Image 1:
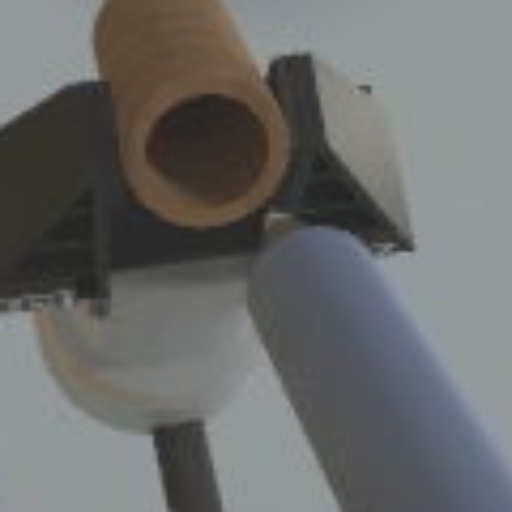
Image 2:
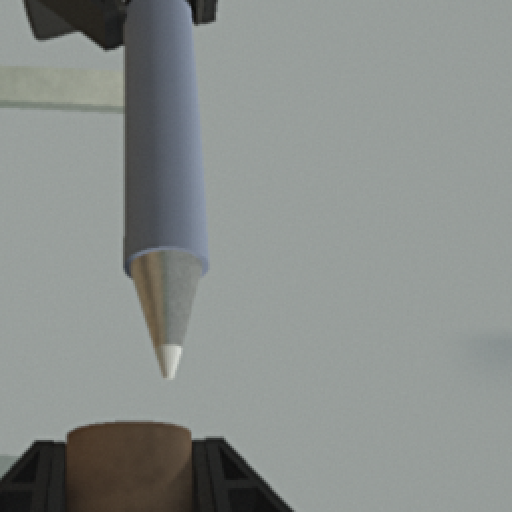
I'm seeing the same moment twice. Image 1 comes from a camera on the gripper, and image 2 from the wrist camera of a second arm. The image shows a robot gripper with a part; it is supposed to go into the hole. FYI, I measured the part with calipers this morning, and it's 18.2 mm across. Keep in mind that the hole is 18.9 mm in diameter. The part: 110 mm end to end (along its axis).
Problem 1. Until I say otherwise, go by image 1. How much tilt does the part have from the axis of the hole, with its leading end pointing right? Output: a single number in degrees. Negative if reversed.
-2.2
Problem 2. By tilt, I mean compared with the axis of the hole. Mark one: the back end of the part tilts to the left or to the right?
right
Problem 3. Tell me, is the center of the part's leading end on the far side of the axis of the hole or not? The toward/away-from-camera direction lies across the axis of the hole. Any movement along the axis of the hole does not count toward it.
yes
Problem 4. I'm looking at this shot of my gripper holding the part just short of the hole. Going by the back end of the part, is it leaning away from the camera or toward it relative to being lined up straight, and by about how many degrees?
Toward the camera, 1.8°
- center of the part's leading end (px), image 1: (272, 217)
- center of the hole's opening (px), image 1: (207, 152)
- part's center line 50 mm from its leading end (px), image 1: (364, 382)
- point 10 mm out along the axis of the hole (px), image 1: (217, 180)
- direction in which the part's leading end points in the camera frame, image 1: [-0.28, -0.30, 0.91]
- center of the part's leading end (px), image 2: (167, 378)
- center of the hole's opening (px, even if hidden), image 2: (129, 434)
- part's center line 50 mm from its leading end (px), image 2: (163, 166)
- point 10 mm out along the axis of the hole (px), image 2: (128, 387)
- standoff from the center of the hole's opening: 9.4 mm
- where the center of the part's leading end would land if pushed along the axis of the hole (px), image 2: (169, 425)
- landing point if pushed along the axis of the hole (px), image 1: (260, 190)
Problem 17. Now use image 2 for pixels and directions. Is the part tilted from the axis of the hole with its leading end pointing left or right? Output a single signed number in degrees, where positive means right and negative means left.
-1.5
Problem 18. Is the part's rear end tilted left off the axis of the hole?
no
